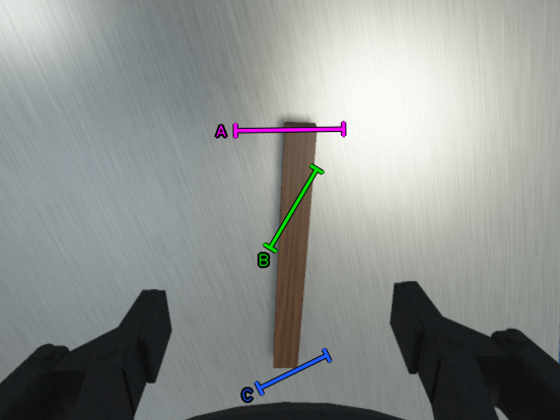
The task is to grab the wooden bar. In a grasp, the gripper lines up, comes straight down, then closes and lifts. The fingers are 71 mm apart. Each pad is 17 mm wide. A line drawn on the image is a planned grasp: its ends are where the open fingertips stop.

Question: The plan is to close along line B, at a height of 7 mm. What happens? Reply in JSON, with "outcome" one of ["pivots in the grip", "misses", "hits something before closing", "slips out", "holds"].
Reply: {"outcome": "hits something before closing"}
